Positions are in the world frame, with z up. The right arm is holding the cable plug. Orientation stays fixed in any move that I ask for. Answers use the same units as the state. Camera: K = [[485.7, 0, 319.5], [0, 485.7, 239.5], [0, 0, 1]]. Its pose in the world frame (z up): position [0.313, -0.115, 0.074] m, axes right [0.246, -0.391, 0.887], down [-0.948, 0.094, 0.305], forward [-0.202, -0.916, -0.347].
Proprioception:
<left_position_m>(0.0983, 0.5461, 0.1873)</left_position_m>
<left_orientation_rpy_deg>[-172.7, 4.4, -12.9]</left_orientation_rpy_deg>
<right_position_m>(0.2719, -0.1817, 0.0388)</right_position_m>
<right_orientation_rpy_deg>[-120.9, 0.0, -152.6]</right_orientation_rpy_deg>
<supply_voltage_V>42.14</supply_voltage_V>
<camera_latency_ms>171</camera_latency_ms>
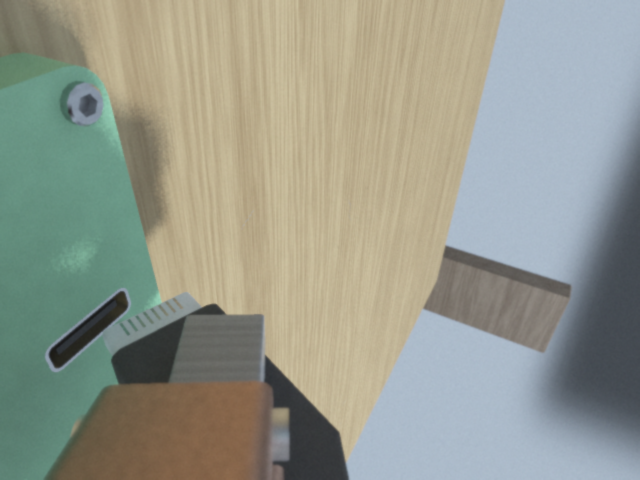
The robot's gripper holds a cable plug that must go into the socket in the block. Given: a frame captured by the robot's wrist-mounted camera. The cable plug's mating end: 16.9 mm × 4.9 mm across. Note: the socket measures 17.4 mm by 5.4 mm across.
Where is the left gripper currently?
(0.0983, 0.5461, 0.1873)
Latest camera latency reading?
171 ms
